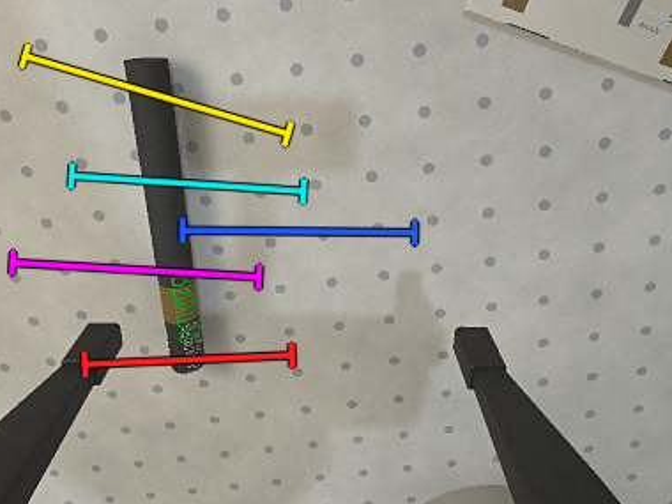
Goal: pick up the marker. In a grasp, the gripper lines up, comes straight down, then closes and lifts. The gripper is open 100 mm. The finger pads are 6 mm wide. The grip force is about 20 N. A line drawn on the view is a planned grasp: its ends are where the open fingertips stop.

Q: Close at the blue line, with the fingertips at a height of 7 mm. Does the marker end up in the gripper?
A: No.
